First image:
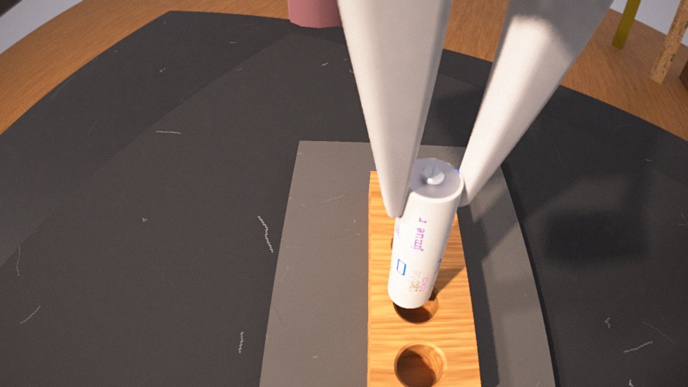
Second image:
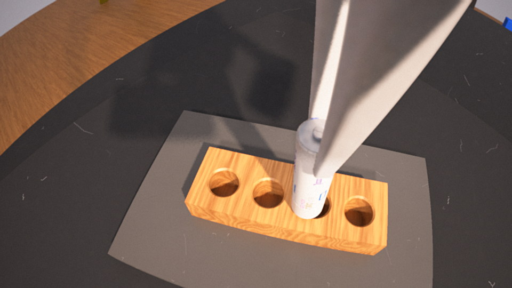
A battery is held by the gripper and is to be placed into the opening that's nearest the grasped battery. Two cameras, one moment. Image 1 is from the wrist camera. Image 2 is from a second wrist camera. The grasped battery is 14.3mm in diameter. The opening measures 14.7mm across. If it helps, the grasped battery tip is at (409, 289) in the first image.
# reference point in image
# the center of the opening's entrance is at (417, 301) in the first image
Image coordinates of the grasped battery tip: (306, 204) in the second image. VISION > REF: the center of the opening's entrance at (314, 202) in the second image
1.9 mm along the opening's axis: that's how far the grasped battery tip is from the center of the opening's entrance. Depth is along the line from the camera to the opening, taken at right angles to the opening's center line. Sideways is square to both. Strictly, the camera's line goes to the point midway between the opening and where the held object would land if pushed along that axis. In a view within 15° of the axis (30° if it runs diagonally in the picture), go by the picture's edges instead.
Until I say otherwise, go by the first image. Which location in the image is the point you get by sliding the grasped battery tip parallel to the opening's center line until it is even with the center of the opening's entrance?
(408, 291)

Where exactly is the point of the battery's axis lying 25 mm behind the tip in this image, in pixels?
(419, 244)

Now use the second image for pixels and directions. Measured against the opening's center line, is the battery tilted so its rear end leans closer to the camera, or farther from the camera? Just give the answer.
closer

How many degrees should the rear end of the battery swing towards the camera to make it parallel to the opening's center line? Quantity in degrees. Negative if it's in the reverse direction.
-3.1

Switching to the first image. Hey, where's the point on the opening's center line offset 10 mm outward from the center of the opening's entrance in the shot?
(423, 288)

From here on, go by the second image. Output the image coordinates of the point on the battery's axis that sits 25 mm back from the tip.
(312, 177)

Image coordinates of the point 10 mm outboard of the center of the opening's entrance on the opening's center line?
(318, 192)

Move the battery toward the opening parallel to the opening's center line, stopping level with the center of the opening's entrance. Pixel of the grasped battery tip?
(306, 206)

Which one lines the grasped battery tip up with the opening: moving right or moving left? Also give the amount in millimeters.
3 mm right

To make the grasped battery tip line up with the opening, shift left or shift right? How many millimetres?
3 mm right

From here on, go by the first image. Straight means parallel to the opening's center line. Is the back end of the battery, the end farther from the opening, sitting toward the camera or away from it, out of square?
Away from it

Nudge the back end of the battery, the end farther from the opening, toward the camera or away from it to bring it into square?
Toward the camera

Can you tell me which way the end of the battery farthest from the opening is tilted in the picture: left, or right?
Left

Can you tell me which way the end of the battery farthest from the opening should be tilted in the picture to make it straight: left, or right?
Right
